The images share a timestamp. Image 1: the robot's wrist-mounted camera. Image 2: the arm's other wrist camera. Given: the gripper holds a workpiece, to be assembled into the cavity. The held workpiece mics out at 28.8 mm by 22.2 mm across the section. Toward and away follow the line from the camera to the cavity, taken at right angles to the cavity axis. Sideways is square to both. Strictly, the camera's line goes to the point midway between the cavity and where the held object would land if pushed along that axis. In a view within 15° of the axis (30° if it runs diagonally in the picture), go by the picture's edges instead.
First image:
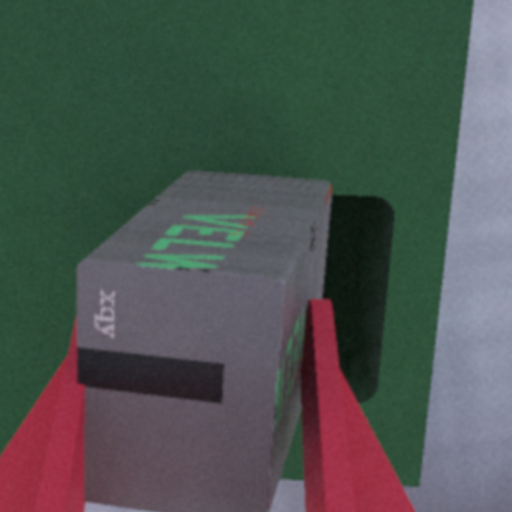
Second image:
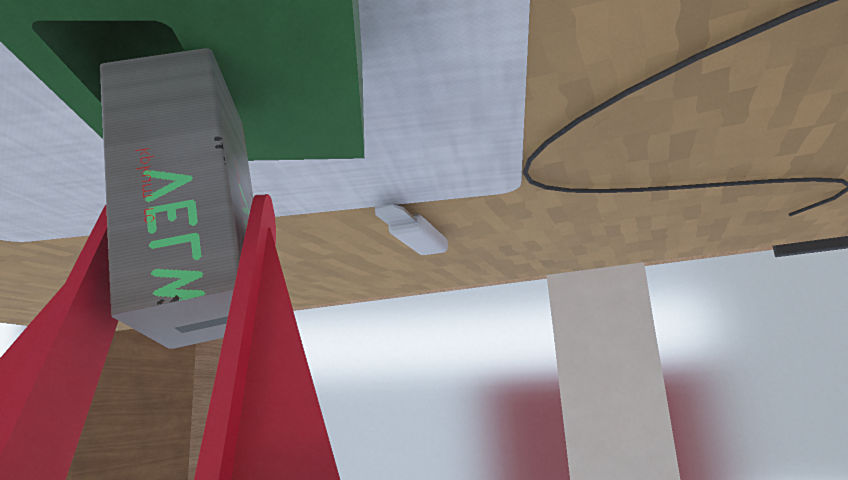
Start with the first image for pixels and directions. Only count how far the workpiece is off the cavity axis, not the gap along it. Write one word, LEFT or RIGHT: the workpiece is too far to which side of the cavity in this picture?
LEFT
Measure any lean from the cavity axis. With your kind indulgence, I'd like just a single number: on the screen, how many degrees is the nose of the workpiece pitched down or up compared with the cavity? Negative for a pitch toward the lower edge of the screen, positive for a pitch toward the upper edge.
+5°
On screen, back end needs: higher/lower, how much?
Higher, 5°
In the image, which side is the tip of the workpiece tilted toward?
Right
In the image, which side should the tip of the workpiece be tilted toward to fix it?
Left
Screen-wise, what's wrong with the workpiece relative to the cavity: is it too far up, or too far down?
It's too far up on the screen.
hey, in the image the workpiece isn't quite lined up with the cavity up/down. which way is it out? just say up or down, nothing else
up
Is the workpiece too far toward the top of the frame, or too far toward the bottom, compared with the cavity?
Too far toward the top
